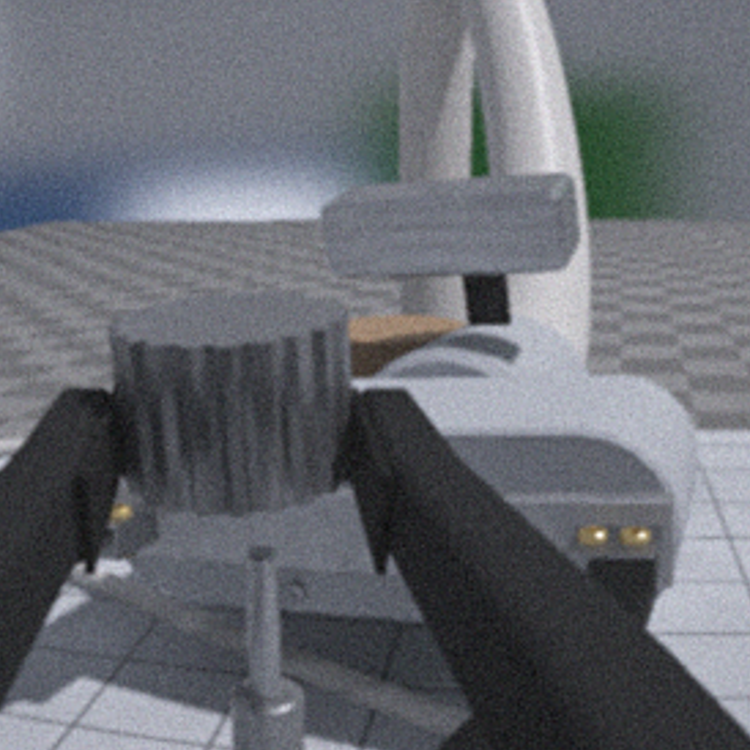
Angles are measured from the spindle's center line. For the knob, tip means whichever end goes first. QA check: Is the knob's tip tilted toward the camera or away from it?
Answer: The tip is tilted 2° away from the camera.
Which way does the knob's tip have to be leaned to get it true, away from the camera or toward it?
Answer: Toward
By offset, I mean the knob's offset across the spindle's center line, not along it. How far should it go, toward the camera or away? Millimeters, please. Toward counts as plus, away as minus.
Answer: -8.7 mm
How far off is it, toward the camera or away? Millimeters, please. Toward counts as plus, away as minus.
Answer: +8.7 mm
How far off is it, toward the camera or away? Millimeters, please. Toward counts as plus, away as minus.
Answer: +8.7 mm
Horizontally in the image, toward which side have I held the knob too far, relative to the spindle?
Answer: The left.
